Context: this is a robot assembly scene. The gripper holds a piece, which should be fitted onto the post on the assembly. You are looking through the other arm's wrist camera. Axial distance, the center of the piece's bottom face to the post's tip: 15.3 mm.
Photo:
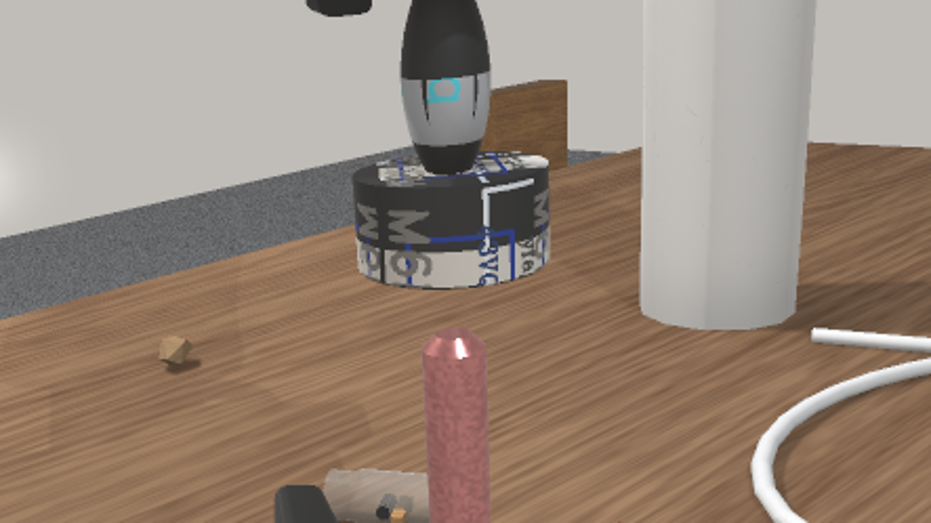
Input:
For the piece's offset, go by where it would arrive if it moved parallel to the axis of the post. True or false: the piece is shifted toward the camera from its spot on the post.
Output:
True
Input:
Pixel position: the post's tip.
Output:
(453, 333)
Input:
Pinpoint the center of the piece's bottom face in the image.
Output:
(451, 263)
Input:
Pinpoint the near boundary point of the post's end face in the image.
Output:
(453, 339)
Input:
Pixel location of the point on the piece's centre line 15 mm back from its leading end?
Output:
(446, 126)
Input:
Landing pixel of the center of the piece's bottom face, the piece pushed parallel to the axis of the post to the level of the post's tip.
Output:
(456, 390)
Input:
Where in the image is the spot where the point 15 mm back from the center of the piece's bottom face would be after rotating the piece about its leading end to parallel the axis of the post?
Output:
(446, 126)
